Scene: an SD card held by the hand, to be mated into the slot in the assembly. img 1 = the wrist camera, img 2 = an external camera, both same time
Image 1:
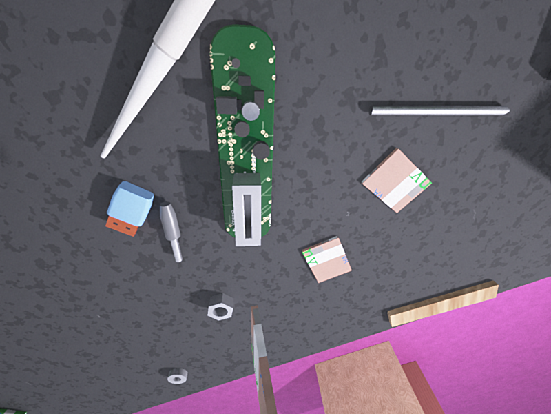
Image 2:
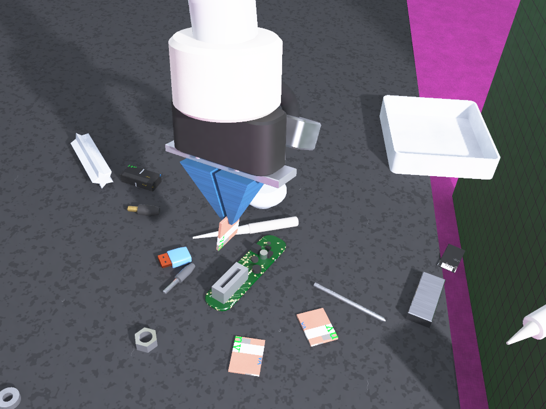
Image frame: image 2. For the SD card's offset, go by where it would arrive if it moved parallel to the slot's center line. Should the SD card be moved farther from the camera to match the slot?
Yes
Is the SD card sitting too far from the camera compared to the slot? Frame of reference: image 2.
No
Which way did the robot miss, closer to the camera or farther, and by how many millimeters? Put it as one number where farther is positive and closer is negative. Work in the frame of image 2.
-8 mm
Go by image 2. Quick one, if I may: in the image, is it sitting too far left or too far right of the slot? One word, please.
left
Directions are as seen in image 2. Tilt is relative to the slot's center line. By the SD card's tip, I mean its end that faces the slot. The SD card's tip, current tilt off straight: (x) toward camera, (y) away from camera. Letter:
y
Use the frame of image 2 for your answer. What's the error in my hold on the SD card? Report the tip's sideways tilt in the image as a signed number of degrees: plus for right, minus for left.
-5°
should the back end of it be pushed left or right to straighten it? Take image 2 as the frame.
left
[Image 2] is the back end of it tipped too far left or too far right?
right
